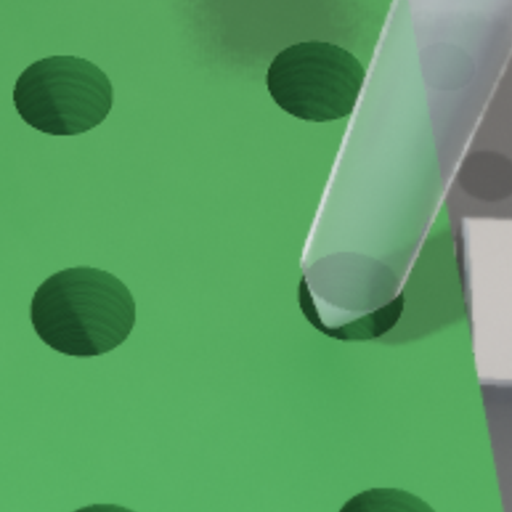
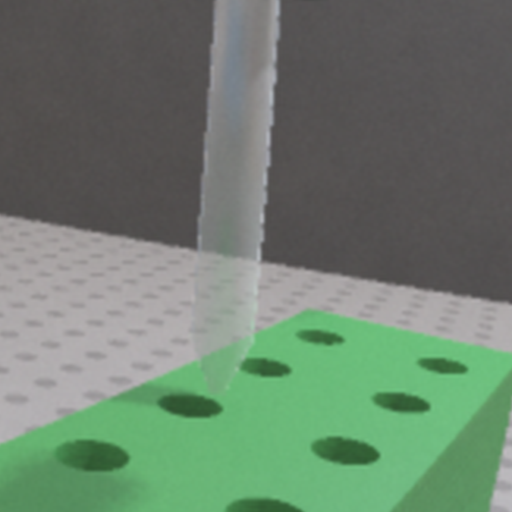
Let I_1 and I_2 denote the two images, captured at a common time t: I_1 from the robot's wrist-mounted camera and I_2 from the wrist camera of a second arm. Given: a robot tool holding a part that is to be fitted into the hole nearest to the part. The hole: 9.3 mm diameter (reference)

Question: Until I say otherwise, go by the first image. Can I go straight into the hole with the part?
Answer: No. Swing the part's rear end 3 deg to the left, pivoting on its tip. Move the part 1.0 mm to the right and 3.8 mm away from the viewer. Then push it straight in.
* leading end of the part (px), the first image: [332, 317]
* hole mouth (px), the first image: [350, 296]
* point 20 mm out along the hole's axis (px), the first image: [397, 147]
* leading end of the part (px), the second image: [216, 392]
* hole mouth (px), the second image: [190, 405]
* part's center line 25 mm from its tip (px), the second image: [231, 218]
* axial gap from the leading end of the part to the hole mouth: 1.8 mm
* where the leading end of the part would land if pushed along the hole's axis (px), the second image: [215, 403]
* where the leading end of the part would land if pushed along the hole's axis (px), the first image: [329, 328]
